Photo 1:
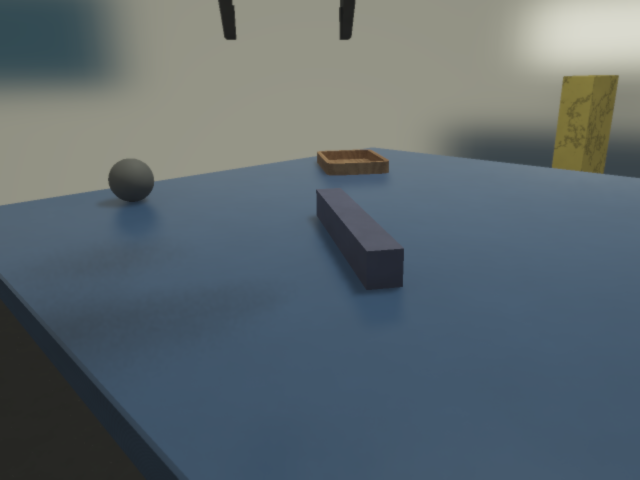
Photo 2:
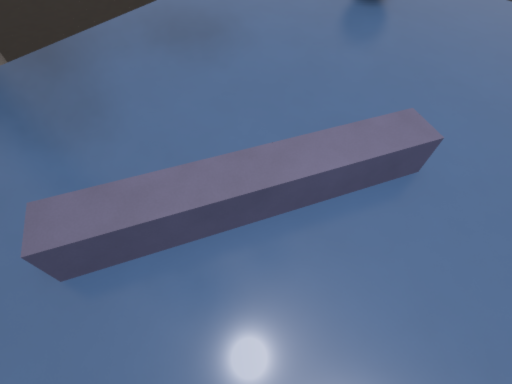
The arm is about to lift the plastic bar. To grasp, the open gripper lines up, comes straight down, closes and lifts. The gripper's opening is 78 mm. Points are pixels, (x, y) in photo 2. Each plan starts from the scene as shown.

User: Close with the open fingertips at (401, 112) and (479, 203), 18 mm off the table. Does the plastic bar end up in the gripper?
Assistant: No

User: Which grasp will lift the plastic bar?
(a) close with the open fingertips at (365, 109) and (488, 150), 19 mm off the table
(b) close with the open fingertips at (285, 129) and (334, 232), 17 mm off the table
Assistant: (b)

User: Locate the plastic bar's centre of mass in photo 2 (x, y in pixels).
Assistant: (257, 184)

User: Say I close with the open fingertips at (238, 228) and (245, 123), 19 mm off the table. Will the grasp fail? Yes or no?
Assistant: No

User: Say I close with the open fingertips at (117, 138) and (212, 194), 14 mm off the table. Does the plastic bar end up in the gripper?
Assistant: No.

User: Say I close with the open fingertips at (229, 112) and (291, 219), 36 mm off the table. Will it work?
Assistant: No.
